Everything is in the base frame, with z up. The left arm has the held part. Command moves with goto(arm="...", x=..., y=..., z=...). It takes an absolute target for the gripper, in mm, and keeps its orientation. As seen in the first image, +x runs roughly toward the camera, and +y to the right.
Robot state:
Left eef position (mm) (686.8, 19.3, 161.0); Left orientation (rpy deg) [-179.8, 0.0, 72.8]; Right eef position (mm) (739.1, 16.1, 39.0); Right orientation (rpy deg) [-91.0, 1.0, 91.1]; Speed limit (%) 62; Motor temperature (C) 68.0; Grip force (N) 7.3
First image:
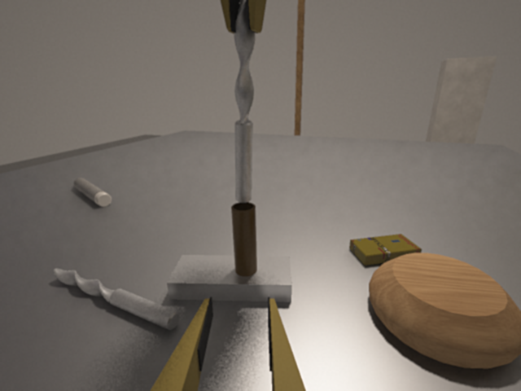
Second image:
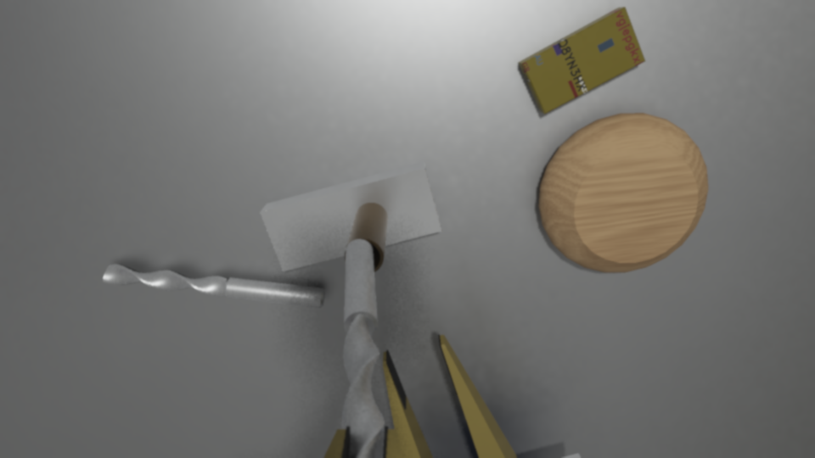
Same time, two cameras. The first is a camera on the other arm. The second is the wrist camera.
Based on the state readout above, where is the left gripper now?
(686.8, 19.3, 161.0)
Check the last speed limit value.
62%
